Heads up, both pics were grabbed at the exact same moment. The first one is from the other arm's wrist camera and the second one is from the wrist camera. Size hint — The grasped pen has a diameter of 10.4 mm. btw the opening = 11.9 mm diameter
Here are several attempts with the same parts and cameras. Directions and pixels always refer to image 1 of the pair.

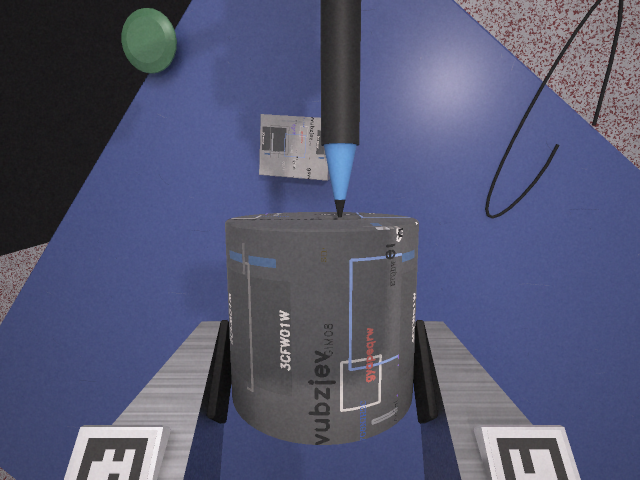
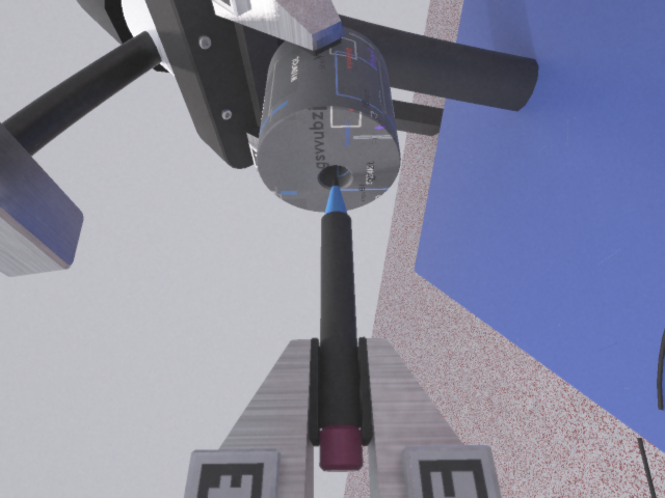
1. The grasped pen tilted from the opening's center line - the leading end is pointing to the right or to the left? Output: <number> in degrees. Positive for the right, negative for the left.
0.0

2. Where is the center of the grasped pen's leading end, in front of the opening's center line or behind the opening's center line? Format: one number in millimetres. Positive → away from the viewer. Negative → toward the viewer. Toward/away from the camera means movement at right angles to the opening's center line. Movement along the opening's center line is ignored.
0.0

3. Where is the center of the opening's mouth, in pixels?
[339, 217]

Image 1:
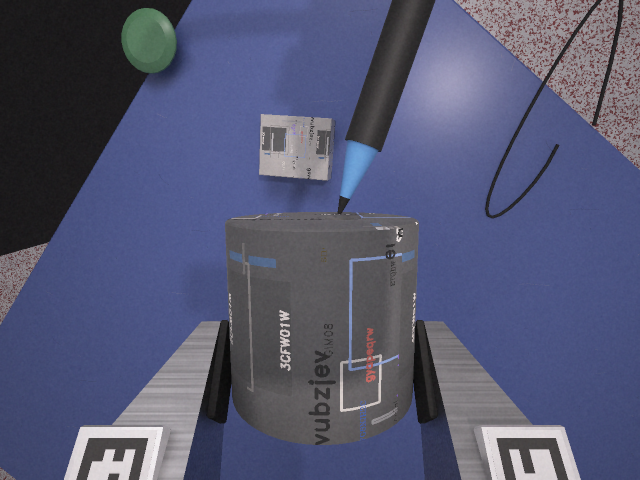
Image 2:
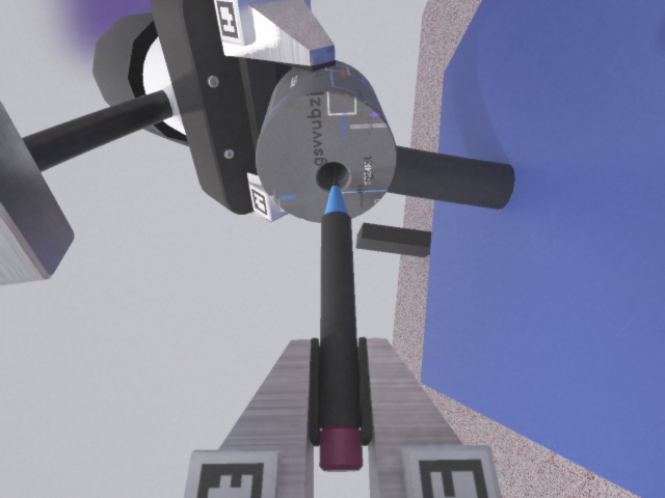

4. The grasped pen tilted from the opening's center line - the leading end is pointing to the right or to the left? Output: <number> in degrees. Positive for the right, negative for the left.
-19.0

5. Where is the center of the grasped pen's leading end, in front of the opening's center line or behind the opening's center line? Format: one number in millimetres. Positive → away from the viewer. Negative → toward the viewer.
0.6

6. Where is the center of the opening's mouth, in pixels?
[339, 217]

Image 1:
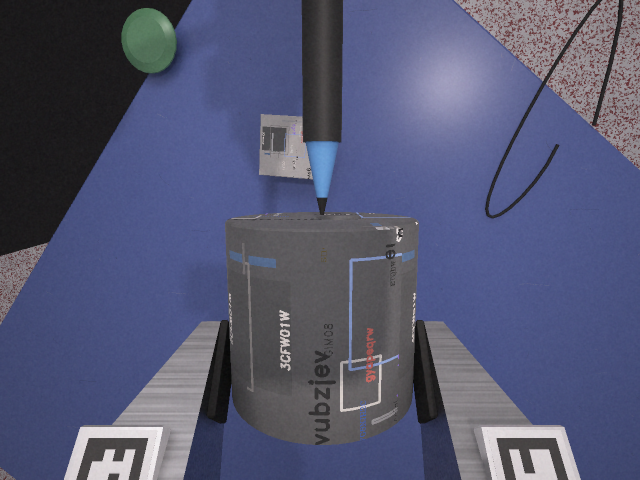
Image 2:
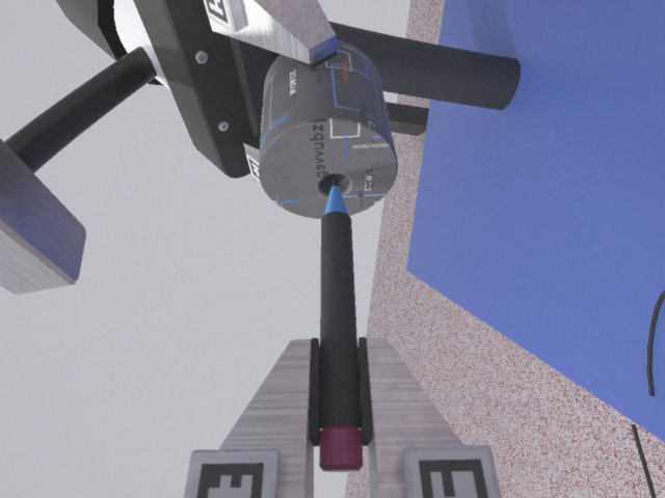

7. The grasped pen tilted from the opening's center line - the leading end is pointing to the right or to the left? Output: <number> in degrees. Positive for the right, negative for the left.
-0.3

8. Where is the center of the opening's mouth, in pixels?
[339, 217]

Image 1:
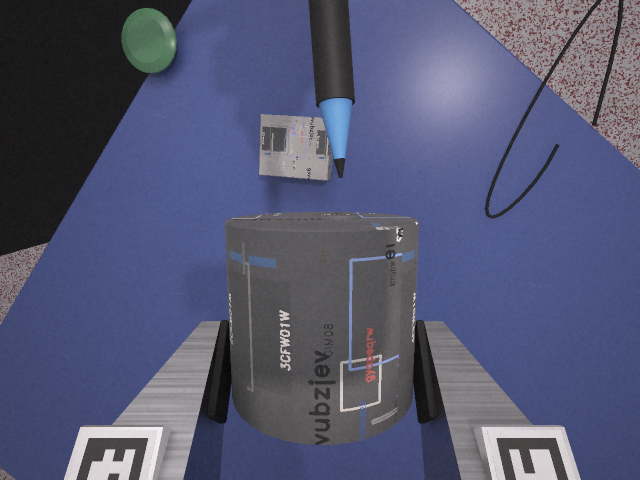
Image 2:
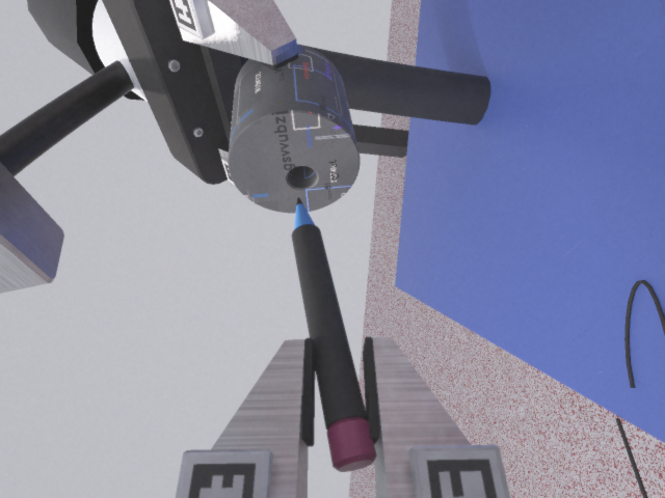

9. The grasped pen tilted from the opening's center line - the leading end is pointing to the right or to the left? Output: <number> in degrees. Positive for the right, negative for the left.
4.4

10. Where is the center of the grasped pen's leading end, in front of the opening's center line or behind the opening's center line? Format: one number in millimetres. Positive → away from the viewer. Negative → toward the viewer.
-2.1

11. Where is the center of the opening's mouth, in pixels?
[339, 217]
